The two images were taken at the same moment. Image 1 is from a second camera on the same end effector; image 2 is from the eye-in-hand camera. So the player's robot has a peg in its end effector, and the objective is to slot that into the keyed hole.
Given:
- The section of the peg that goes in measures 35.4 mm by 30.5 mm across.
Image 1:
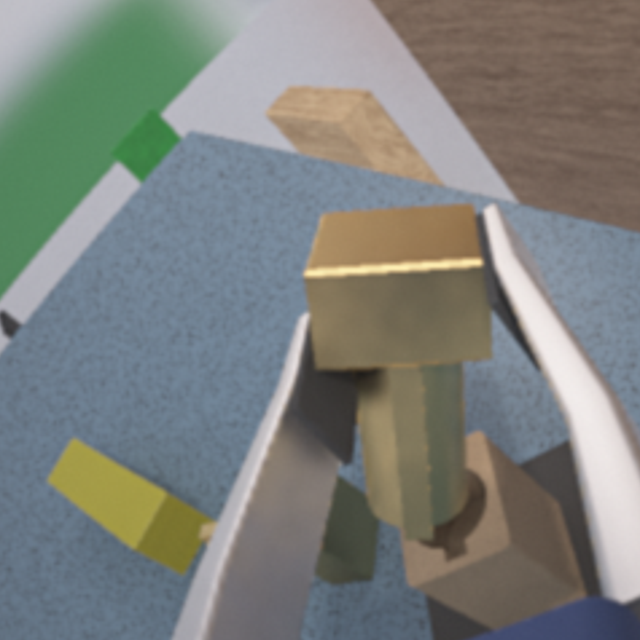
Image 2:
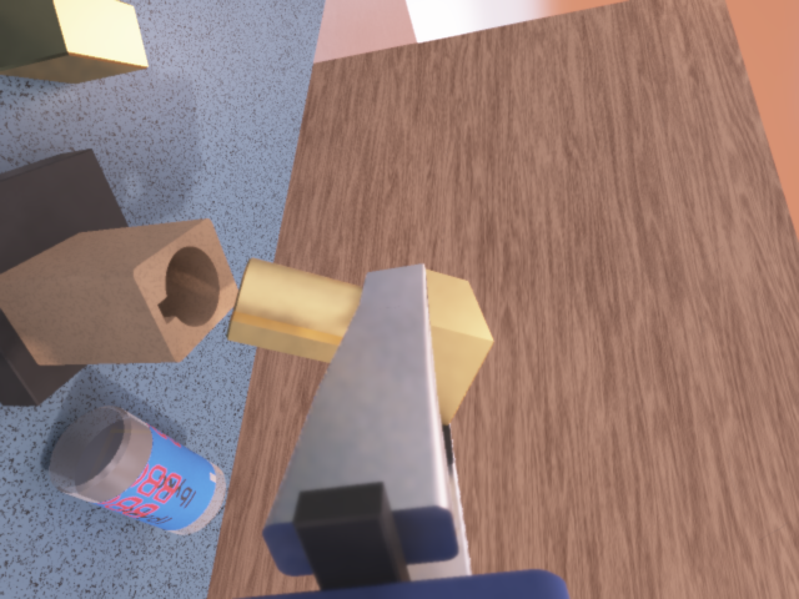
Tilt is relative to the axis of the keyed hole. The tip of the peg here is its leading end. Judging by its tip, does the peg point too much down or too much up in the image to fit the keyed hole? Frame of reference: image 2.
up

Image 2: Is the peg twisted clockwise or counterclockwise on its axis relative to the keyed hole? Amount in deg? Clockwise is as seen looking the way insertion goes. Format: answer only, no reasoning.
2° clockwise

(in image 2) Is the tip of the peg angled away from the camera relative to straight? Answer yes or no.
no

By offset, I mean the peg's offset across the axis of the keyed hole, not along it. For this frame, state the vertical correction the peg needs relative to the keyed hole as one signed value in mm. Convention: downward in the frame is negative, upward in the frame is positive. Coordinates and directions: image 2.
+5 mm

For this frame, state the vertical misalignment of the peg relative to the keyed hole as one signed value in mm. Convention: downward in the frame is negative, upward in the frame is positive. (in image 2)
-5 mm

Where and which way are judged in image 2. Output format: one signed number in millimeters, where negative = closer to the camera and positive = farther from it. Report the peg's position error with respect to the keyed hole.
-6

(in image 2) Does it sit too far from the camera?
No.
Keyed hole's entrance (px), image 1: [446, 507]
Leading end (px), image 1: [417, 497]
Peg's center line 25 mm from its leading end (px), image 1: [412, 432]
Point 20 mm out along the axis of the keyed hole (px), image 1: [414, 483]
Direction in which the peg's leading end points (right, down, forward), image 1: [0.07, 0.93, 0.35]
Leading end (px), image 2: [238, 297]
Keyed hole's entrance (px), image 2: [194, 286]
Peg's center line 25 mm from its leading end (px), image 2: [307, 314]
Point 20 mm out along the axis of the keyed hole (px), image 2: [240, 283]
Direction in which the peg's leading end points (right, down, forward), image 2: [-0.94, -0.25, -0.24]
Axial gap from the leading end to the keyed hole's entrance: 2.3 cm
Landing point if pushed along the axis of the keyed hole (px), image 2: [184, 301]
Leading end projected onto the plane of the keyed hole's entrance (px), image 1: [455, 524]

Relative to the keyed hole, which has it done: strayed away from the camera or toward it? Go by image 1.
toward

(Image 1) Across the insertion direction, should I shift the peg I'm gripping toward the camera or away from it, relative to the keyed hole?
I should shift it away from the camera.
